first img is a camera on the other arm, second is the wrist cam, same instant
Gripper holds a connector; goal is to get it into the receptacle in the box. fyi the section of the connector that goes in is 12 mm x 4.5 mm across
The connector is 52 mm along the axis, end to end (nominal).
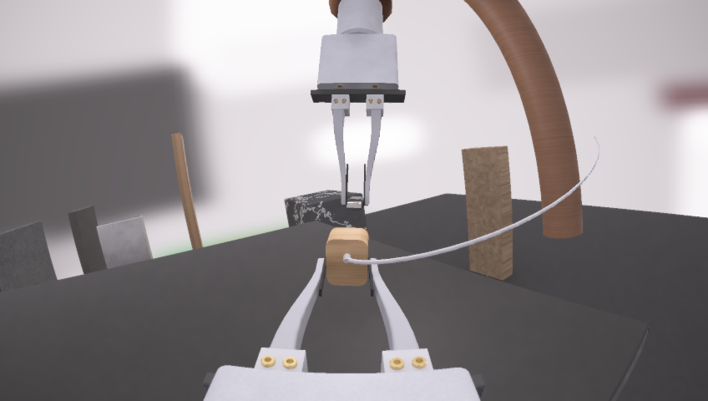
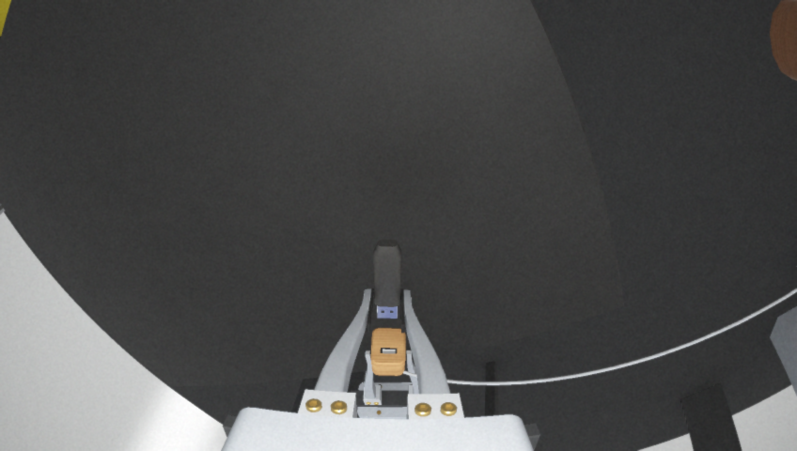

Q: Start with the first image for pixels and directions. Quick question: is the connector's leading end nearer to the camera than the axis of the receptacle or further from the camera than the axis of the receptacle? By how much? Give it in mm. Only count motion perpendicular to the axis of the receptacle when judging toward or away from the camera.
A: nearer, 7.6 mm
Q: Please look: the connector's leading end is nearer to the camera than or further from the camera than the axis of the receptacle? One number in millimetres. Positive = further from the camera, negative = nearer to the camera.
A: -7.6
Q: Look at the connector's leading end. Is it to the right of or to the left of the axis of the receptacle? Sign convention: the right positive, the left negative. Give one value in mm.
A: -2.1
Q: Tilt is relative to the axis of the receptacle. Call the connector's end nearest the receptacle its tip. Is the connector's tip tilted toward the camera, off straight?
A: Yes.
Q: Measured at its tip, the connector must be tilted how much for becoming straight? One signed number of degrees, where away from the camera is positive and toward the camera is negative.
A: +12°
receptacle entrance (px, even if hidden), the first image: (349, 242)
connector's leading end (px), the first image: (354, 205)
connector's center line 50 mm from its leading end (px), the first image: (356, 201)
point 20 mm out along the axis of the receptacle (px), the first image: (351, 231)
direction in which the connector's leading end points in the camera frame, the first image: [-0.05, 0.07, -1.00]
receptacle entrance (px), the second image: (388, 350)
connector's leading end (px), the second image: (387, 315)
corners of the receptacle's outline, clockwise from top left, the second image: (380, 347), (397, 348), (396, 353), (380, 353)
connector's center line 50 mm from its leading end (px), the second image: (387, 247)
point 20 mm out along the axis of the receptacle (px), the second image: (388, 338)
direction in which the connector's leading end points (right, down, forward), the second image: [-0.02, 0.86, 0.52]
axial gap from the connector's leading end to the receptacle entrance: 61.6 mm
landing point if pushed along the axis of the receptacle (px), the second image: (387, 359)
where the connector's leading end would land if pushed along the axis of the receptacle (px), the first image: (348, 231)
